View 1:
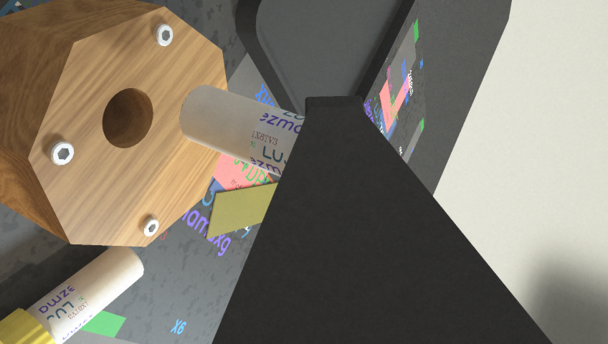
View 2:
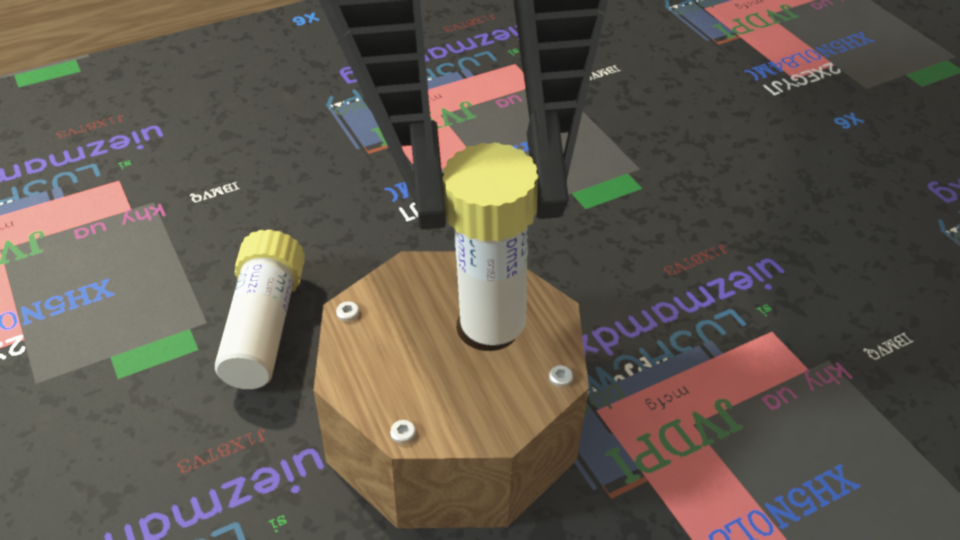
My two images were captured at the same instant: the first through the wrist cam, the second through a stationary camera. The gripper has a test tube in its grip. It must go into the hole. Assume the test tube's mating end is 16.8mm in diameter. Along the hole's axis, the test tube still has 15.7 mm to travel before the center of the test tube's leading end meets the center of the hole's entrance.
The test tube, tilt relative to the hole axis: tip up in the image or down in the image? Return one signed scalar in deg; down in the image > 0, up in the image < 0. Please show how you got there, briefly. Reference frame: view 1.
Tip at (198, 112)
30 mm back along its center line: (285, 144)
If it were straight, that would be at (284, 140)
The difference has a component of 2.9 px down in the image
At about 3.81 px/mm, that's 2.9 / 3.81 = 0.8 mm
Its back end leans asin(0.8 / 30) = 2° that way, so its tip points up in the image
=> -2

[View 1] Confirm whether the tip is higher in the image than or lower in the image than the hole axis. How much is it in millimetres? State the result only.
higher, 8.4 mm

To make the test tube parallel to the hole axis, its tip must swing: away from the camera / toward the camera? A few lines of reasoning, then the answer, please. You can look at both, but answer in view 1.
If it were straight, the test tube would be seen about 50° from end-on
It's seen about 52° from end-on
Its back end leans 52 - 50 = 2° away from the camera, so its tip points toward the camera
=> away

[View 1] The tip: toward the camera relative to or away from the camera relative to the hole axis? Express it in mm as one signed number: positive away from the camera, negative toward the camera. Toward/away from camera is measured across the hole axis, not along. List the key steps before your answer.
View 1: tip at (198, 112), hole at (129, 118)
View 2: tip at (493, 321), hole at (488, 326)
Let g be the gap along the axis, d the offset away from view 1's camera, and s the offset downward in view 1
s ≈ -8.4 mm
In view 1 it looks 16.6 mm out along the axis: 0.68 g + 0.73 d + 0.03 s = 16.6
In view 2 it looks 1.2 mm out along the axis: 0.65 g - 0.59 d + 0.48 s = 1.2
Solving: g = 15.7 mm, d = 8.4 mm
=> 8.4
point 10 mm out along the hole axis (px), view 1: (153, 127)
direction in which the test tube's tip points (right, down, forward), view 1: [-0.86, -0.33, 0.39]
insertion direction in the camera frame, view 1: [-0.85, -0.30, 0.43]
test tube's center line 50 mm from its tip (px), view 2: (489, 174)
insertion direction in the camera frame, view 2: [-0.02, 0.69, 0.72]
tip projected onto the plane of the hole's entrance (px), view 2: (491, 359)
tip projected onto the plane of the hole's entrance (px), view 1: (159, 99)

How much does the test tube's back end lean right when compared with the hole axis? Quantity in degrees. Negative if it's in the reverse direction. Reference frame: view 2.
-2

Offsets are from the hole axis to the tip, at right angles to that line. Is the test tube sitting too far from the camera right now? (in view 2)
No
